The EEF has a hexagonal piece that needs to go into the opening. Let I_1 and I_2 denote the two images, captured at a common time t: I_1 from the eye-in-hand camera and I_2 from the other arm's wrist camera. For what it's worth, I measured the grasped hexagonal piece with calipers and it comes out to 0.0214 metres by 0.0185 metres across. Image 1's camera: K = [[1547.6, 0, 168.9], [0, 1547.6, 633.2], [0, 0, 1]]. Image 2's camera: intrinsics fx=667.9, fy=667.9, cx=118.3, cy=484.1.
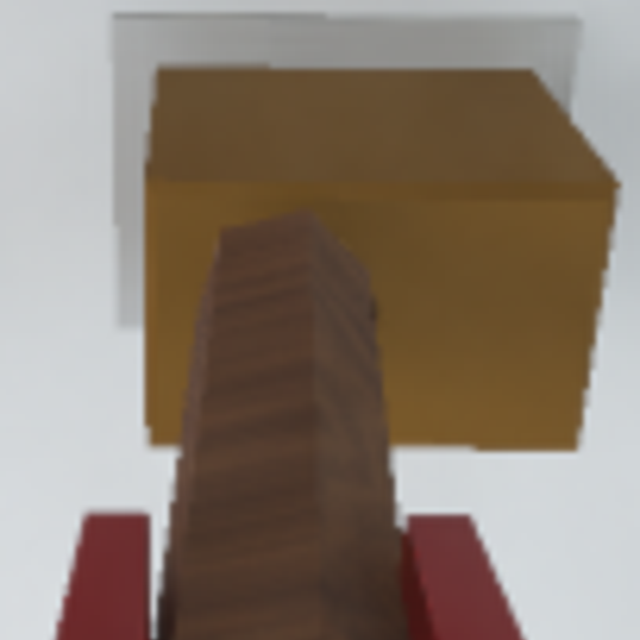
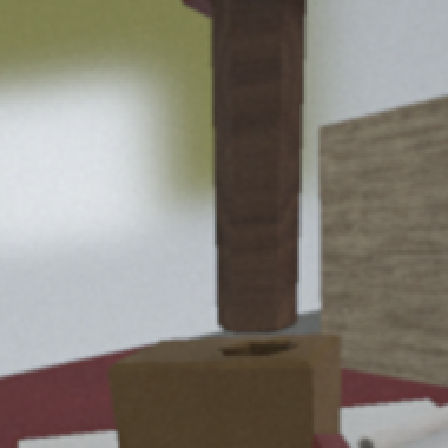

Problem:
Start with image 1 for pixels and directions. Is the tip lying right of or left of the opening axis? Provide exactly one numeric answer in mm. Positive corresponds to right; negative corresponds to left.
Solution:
-0.8
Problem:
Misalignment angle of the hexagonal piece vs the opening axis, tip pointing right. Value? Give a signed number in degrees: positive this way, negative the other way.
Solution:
3
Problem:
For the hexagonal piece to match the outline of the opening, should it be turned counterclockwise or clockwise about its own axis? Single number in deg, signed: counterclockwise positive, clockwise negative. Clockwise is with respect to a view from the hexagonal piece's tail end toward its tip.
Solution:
-15
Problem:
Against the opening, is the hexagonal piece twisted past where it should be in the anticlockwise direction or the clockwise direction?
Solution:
anticlockwise
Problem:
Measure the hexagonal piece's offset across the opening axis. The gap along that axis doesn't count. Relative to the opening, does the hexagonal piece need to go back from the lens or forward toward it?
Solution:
Back from the lens, 7.0 mm.
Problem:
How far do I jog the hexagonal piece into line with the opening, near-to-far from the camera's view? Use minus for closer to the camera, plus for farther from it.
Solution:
+7.0 mm
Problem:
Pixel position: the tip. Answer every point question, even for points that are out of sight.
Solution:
[282, 288]
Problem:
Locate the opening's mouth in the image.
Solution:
[293, 320]
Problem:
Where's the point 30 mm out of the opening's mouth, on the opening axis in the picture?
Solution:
[306, 419]
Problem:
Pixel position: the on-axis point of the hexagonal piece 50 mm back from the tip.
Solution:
[279, 475]
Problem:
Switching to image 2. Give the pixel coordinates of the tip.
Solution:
[256, 327]
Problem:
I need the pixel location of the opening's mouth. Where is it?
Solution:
[258, 347]
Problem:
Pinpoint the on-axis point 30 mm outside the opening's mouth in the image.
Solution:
[252, 235]
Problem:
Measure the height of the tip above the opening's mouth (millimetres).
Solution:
6.8 mm
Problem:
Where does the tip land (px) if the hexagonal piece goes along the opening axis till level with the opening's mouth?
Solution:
[257, 352]
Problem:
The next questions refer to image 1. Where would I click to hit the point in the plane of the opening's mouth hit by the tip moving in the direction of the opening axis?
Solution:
[279, 269]
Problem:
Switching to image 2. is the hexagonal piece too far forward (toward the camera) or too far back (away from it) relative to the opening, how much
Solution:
too far forward, 7.1 mm
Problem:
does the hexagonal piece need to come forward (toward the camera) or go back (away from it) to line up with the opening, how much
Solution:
back, 7.1 mm
